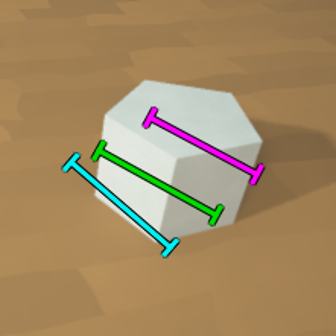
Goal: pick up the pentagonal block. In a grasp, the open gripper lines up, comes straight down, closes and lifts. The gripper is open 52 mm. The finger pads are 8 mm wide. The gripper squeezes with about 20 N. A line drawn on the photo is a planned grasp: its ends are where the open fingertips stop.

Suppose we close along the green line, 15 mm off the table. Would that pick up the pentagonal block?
Yes.
